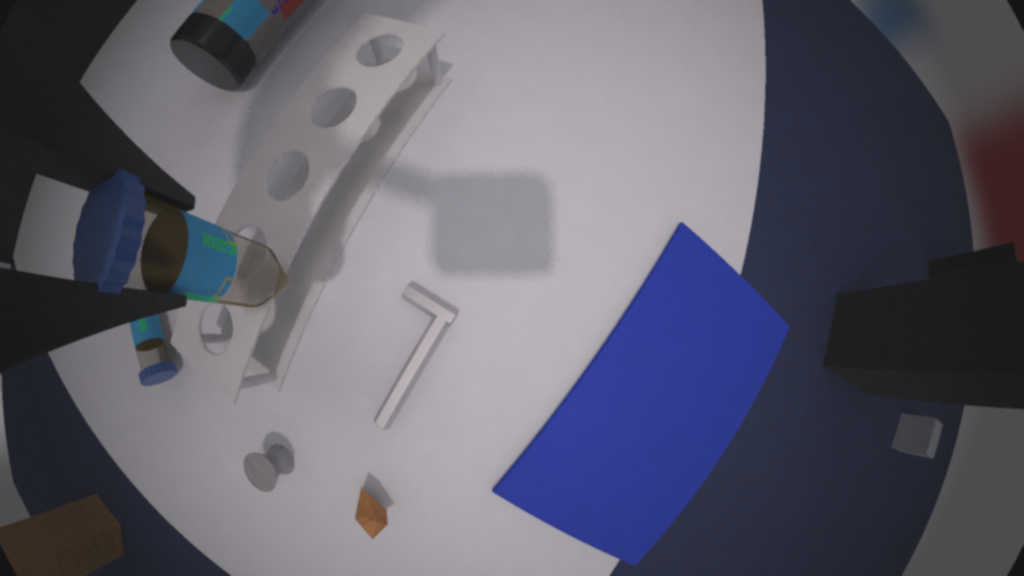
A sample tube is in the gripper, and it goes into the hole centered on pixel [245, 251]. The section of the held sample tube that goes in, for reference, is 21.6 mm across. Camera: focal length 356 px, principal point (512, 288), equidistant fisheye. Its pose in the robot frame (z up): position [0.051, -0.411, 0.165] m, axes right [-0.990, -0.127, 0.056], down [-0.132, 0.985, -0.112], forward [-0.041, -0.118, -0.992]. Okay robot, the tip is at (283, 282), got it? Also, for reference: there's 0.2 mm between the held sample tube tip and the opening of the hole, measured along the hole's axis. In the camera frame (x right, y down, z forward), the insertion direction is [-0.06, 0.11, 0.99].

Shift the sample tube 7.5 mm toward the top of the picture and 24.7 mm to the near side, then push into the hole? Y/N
No. That move goes the wrong way. Shift the sample tube 7.5 mm toward the top of the picture and 24.7 mm to the far side. Then guide it straight in.
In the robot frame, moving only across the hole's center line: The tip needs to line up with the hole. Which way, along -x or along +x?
+x
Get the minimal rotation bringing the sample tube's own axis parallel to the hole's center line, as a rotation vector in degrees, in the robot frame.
[0, 0, 0]
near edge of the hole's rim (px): (263, 256)
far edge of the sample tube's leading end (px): (278, 280)
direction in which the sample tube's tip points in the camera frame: [-0.06, 0.11, 0.99]
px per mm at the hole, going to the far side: 1.7
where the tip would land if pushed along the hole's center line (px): (283, 282)
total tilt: 0.0°
